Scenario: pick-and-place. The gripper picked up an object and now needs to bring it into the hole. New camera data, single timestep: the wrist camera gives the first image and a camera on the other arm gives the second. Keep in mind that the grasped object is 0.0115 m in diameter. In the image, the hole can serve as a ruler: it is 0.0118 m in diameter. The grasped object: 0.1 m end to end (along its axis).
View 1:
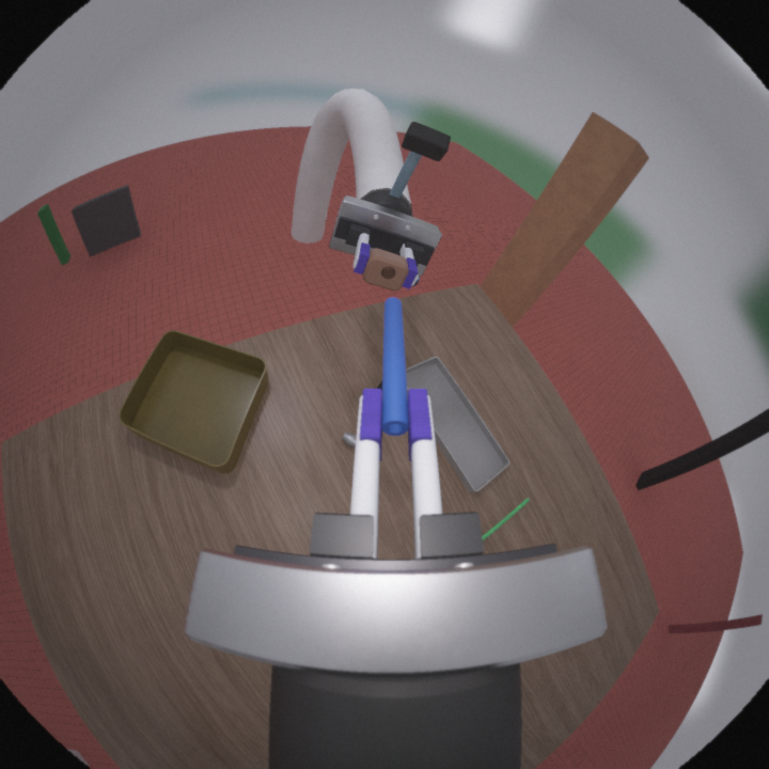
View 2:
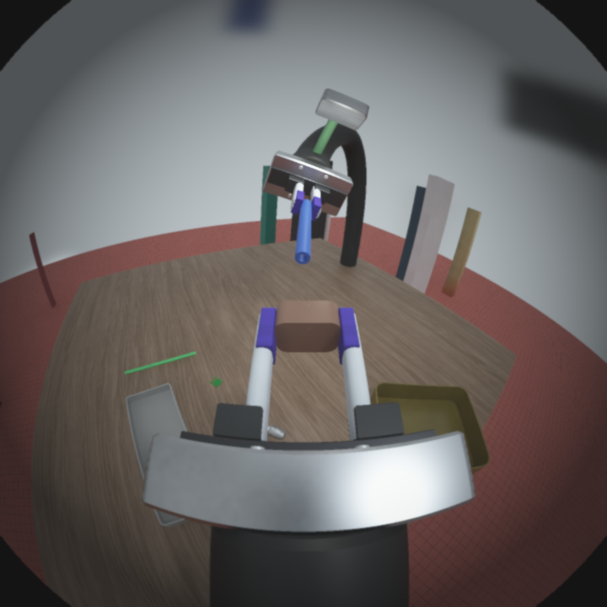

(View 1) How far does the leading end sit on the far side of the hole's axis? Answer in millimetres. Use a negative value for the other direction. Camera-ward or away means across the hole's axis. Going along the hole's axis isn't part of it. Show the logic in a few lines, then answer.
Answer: View 1: leading end at (393, 304), hole at (388, 272)
View 2: leading end at (302, 258), hole at (304, 310)
Let g be the gap along the axis, d the offset away from view 1's camera, and s the offset to the right in view 1
s ≈ 2.1 mm
In view 1 it looks 21.5 mm out along the axis: 0.45 g + 0.89 d - 0.01 s = 21.5
In view 2 it looks 38.1 mm out along the axis: 0.73 g - 0.63 d + 0.28 s = 38.1
Solving: g = 50.3 mm, d = -1.3 mm
So: -1.3
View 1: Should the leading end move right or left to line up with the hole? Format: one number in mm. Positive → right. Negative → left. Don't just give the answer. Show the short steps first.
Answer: Leading end at (393, 304), hole at (388, 272)
Gap along the axis ≈ 50.5 mm
Pushed straight in, it lands at (390, 271)
Its miss has a component of 2.7 px right
Scale that way ≈ 1.25 px/mm
Offset = 2.7 / 1.25 = 2.2 mm
So: -2.2
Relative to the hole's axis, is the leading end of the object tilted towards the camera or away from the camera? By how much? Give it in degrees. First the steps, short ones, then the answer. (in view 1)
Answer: If it were straight, the object would be seen about 33° from end-on
It's seen about 30° from end-on
Its back end leans 33 - 30 = 3° towards the camera, so its leading end points away from the camera
So: 3 deg away
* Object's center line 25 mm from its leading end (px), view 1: (393, 325)
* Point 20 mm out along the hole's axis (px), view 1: (388, 284)
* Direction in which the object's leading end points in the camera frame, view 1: [0.01, -0.71, 0.70]
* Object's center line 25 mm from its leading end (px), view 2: (303, 240)
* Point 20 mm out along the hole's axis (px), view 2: (304, 287)
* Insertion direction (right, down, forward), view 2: [0.00, 0.71, -0.71]
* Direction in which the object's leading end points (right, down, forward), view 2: [-0.04, 0.73, -0.68]
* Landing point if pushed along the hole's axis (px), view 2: (302, 308)
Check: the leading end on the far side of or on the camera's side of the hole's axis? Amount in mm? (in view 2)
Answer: 1.9 mm to the camera's side
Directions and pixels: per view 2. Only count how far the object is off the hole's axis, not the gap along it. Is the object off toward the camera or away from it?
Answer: toward
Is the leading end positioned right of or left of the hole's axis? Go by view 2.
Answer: Left
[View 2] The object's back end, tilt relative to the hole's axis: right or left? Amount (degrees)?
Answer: 2 deg right
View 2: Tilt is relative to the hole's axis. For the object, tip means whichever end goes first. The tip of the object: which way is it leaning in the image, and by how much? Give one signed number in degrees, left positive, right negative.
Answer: 2°
